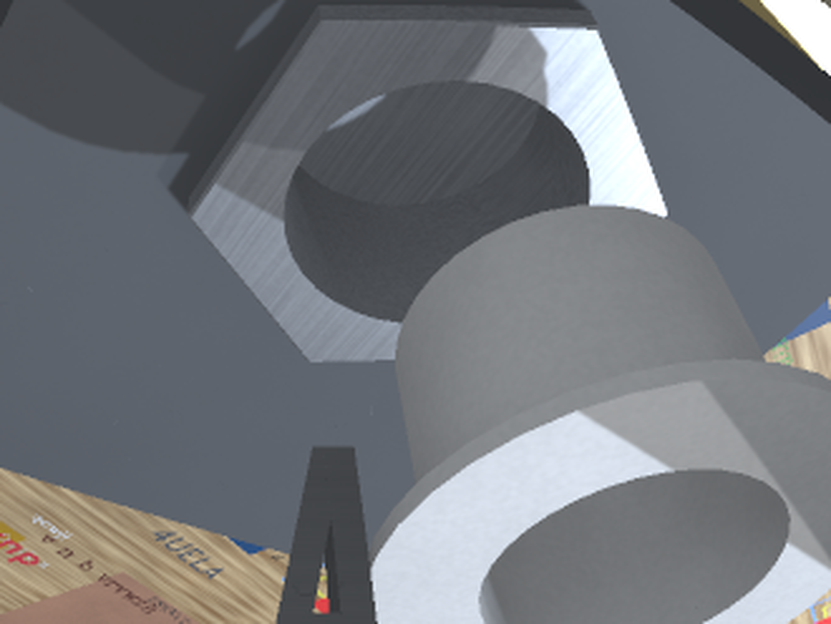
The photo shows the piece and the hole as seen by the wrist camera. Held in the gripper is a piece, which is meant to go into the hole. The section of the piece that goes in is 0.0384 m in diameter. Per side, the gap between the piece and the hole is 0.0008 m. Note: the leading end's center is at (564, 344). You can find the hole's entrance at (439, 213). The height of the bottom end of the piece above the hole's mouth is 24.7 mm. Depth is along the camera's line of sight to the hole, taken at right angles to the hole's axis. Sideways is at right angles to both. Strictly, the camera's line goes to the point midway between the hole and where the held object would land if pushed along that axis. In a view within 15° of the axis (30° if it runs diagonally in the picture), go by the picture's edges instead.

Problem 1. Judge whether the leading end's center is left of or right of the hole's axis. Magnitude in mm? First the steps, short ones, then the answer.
Leading end at (564, 344), hole at (439, 213)
Gap along the axis ≈ 24.7 mm
Pushed straight in, it lands at (518, 203)
Its miss has a component of 78.6 px right
Scale that way ≈ 7.76 px/mm
Offset = 78.6 / 7.76 = 10.1 mm
Answer: right, 10.1 mm

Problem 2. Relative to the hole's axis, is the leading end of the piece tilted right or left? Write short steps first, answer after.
Leading end at (564, 344)
30 mm back along its center line: (636, 568)
If it were straight, that would be at (628, 576)
The difference has a component of 8.8 px right
At about 10.53 px/mm, that's 8.8 / 10.53 = 0.8 mm
Its tail end leans asin(0.8 / 30) = 2° that way, so its leading end points left
Answer: left

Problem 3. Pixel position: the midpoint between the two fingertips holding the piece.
(600, 462)

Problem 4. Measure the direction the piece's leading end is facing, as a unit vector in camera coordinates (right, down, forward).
[-0.01, -0.69, 0.72]

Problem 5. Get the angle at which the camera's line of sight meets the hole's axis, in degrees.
41°

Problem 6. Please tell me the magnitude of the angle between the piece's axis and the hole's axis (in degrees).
3°
